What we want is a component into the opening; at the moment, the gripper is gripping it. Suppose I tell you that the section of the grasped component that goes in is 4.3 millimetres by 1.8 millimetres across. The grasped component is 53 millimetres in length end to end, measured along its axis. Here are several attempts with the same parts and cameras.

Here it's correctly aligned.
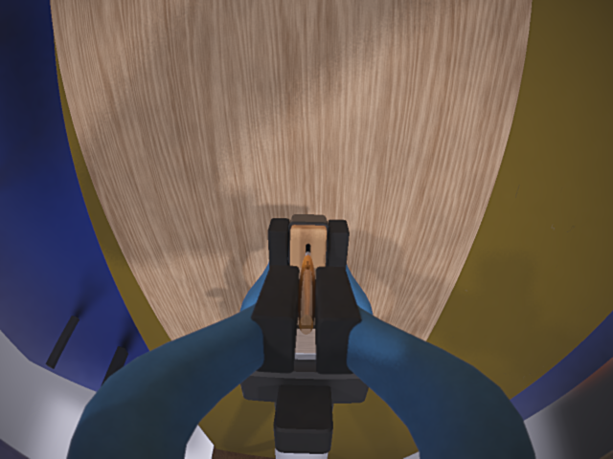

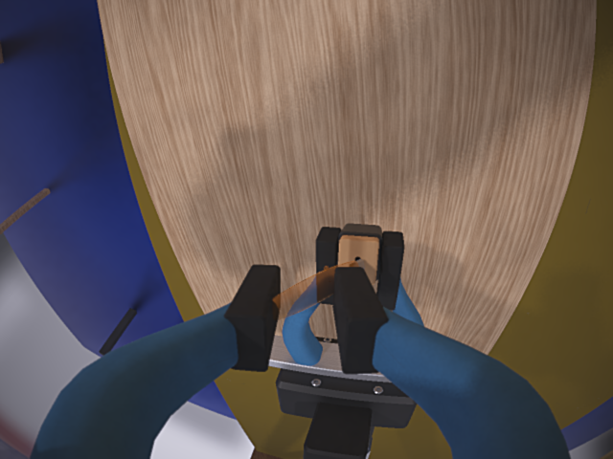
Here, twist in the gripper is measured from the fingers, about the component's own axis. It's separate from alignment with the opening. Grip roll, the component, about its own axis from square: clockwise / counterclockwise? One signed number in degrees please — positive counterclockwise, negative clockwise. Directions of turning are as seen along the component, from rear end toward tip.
17
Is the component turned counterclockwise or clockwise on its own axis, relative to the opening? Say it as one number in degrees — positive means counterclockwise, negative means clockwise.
18
